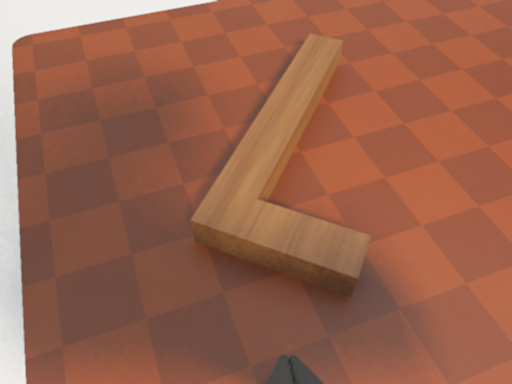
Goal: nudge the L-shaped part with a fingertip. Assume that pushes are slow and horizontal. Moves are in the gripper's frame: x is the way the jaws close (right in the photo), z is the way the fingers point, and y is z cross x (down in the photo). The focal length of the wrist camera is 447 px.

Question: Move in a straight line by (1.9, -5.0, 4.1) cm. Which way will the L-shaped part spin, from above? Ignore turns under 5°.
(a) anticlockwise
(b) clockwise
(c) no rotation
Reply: a
